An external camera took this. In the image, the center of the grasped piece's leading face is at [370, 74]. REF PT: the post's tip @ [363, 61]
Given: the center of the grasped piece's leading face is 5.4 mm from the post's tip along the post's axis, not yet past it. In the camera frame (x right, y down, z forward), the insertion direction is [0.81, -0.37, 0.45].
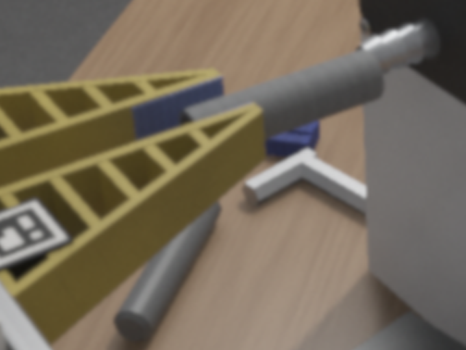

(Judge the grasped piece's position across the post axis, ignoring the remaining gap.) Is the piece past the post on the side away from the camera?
No
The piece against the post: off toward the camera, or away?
toward the camera
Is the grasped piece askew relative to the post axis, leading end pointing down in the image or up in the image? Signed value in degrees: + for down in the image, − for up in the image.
1
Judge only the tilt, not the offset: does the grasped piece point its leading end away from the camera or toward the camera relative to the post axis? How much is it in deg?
Toward, 2 degrees
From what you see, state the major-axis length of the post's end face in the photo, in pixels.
32 px
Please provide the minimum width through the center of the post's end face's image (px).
15 px
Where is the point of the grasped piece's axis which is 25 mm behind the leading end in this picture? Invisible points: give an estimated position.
[283, 104]
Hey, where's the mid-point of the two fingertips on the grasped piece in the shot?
[239, 113]
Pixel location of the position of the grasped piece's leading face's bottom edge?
[379, 99]
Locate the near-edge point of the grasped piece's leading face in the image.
[382, 69]
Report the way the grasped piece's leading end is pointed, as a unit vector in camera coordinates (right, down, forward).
[0.83, -0.35, 0.43]
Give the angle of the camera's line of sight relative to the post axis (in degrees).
61 degrees
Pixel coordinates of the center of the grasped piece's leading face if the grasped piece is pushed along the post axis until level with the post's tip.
[388, 67]
